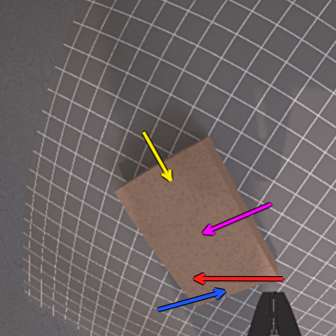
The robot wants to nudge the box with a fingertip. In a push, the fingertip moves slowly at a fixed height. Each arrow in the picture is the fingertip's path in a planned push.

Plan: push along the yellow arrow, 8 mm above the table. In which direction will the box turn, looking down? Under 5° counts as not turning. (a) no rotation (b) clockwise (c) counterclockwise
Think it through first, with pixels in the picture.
The push goes from (144, 133) to (170, 179).
In the picture, it goes mostly down.
The center of mass is at (199, 230).
The push's line passes through the center of mass.
Pushing down, through the center of mass, slides it with almost no turn.
Answer: a
